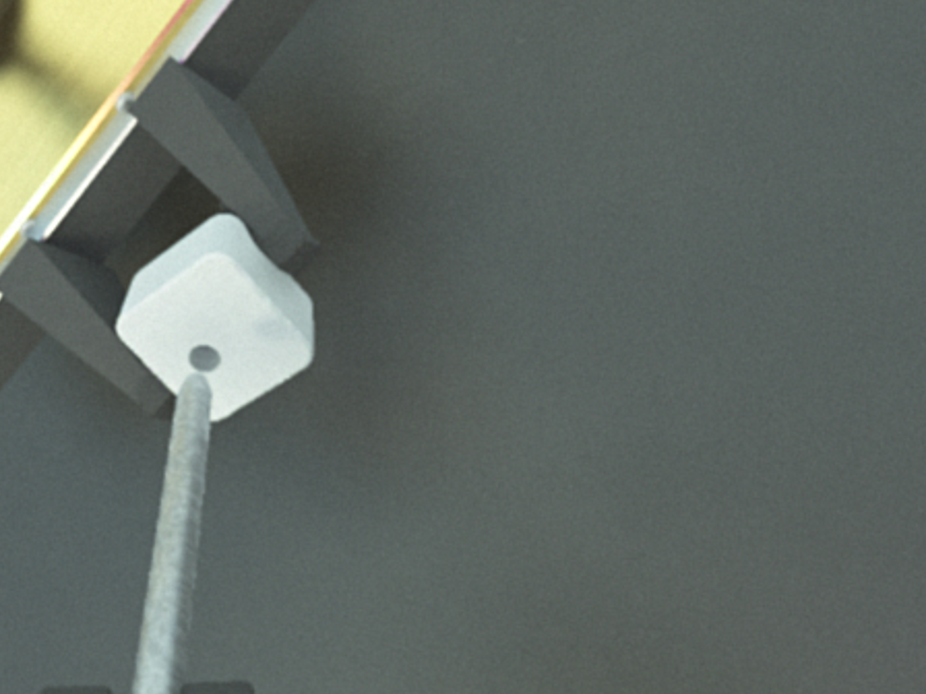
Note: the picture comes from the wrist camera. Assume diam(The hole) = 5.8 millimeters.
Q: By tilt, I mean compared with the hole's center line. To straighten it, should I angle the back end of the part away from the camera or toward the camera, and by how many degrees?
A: Toward the camera, 2 degrees

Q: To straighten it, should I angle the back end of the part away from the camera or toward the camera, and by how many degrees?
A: Toward the camera, 2 degrees

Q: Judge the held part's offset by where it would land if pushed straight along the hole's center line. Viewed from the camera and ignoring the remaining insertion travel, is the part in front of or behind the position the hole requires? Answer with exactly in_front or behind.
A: in_front

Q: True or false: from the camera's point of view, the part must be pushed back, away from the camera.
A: True

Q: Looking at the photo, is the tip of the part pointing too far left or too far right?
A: It's pointing too far left.
